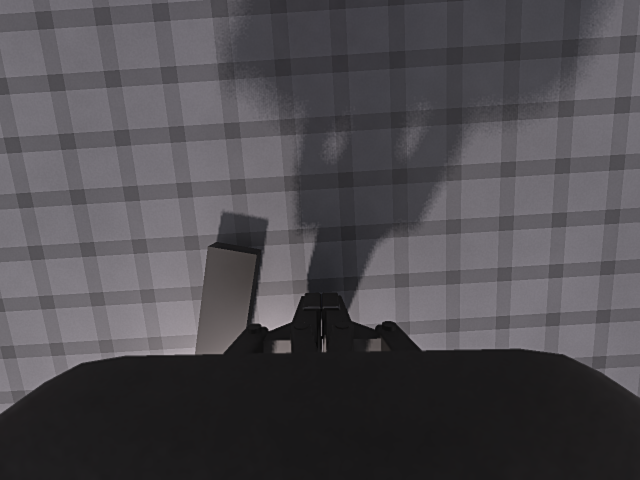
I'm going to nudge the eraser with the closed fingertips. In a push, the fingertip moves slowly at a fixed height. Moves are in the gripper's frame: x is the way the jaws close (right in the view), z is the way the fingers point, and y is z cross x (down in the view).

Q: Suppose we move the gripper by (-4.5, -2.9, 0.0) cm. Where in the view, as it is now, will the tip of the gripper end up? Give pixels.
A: (216, 257)

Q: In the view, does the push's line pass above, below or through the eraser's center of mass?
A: Above it

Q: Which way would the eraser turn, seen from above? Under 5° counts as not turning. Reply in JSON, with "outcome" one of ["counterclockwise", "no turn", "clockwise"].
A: {"outcome": "counterclockwise"}

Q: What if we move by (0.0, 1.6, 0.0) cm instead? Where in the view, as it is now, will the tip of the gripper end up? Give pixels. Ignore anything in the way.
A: (322, 351)

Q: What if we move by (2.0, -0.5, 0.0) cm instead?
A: (367, 307)

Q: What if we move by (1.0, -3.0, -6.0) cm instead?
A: (363, 299)
